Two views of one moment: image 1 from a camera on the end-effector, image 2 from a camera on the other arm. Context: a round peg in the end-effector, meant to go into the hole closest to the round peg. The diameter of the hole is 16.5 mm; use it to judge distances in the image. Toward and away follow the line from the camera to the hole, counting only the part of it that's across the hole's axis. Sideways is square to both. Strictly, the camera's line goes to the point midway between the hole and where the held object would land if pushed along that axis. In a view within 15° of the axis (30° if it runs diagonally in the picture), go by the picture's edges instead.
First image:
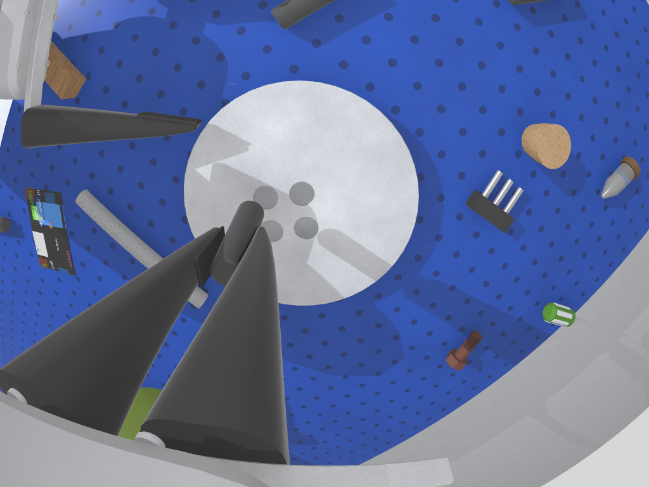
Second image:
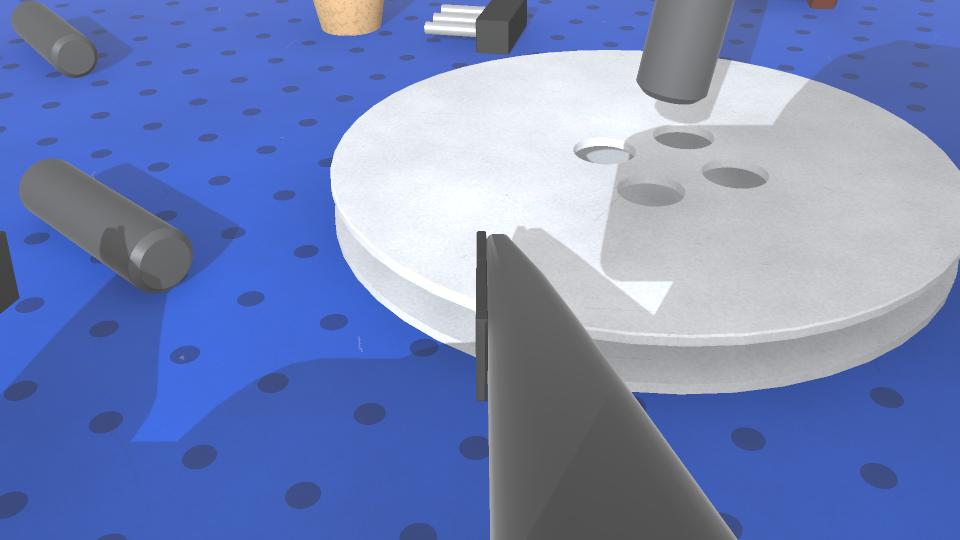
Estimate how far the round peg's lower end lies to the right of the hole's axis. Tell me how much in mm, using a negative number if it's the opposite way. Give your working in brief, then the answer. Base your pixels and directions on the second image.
Tip at (669, 94), hole at (650, 190)
Gap along the axis ≈ 26.1 mm
Pushed straight in, it lands at (657, 197)
Its miss has a component of 7.8 px right
Scale that way ≈ 4.22 px/mm
Offset = 7.8 / 4.22 = 1.8 mm
Final answer: +1.8

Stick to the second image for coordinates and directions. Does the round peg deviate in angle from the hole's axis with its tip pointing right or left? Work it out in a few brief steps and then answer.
Tip at (669, 94)
10 mm back along its center line: (681, 50)
If it were straight, that would be at (674, 50)
The difference has a component of 6.6 px right
At about 4.7 px/mm, that's 6.6 / 4.7 = 1.4 mm
Its back end leans asin(1.4 / 10) = 8° that way, so its tip points left
Final answer: Left

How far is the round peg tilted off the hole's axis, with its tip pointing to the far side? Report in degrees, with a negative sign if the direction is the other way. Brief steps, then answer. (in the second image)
If it were straight, the round peg would be seen about 69° from end-on
It's seen about 73° from end-on
Its back end leans 73 - 69 = 4° to the far side, so its tip points to the near side
Final answer: -4
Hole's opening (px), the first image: (265, 197)
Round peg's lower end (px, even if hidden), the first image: (251, 211)
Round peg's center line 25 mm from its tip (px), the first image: (241, 234)
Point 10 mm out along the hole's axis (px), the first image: (262, 202)
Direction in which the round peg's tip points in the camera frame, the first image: [0.01, -0.56, 0.83]
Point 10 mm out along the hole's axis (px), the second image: (654, 152)
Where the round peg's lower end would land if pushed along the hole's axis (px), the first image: (259, 197)
